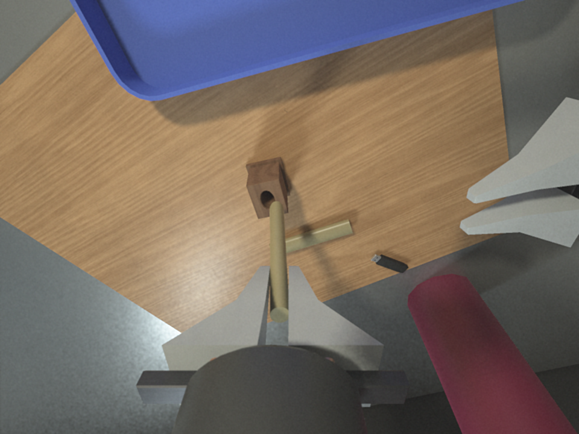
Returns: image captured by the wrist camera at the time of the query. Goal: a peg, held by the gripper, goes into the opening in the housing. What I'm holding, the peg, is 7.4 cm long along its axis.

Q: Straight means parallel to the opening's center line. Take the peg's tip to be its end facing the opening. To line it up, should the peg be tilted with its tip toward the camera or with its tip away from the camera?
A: Tilt it 6° with its tip away from the camera.

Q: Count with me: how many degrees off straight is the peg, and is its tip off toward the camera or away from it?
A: 6 degrees, toward the camera.

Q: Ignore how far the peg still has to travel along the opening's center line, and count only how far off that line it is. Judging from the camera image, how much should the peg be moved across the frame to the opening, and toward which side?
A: 6 mm toward the left

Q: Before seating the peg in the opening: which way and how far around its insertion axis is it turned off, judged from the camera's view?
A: clockwise 13°

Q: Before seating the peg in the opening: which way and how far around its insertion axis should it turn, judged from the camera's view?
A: counterclockwise 13°
